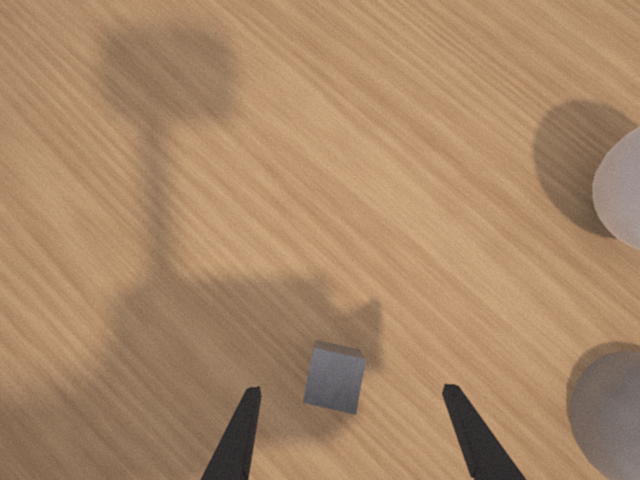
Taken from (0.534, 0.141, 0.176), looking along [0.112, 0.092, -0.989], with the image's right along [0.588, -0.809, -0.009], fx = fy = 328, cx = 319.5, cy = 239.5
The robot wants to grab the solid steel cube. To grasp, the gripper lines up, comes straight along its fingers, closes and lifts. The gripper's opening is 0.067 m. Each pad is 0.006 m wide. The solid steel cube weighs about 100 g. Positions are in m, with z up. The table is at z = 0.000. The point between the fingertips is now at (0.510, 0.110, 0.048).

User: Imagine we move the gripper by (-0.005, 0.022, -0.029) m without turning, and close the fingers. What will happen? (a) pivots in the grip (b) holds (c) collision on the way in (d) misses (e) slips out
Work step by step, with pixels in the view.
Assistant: Open fingertips: (228, 350) and (373, 348)
Their height above the table: 0.018 m
Way in: clear.
The fingers overlap it by 0.009 m from their tips.
Width at the pads: 0.024 m
Once gripped, the pads press on it head-on.
Weight: about 100 g
Center of mass: (333, 373)
The pads can hold that.
Answer: b
